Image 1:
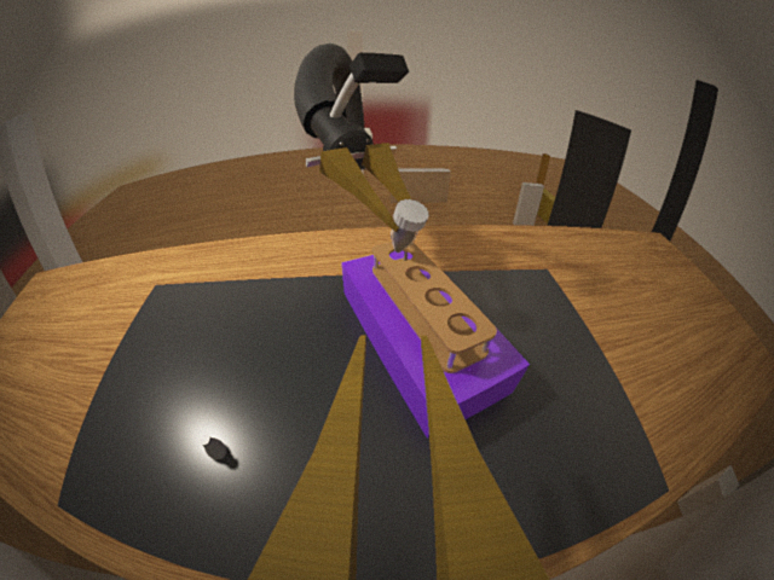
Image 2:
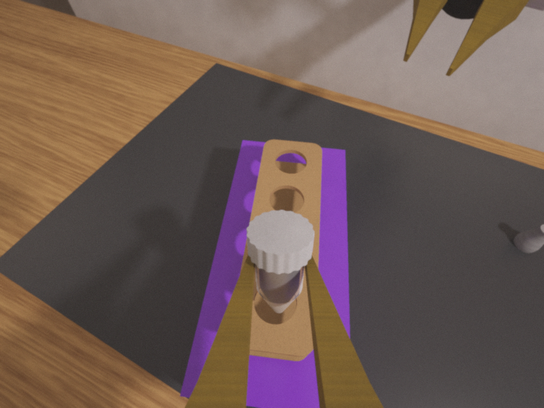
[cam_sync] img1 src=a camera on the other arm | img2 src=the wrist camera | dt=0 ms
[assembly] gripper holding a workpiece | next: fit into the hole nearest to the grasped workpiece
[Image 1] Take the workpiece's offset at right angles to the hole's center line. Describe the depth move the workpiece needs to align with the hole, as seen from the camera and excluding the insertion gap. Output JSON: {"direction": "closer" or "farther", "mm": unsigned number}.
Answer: {"direction": "closer", "mm": 2.6}
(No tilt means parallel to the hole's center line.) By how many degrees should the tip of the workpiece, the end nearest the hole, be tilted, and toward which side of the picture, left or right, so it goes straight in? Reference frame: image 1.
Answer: 12° to the right
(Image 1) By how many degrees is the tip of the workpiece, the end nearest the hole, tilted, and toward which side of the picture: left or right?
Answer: 12° to the left
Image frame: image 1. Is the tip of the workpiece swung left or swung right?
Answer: It's swung left.
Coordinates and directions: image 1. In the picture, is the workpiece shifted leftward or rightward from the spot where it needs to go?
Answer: It's shifted leftward.
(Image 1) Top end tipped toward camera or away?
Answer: toward
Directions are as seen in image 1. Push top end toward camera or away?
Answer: away
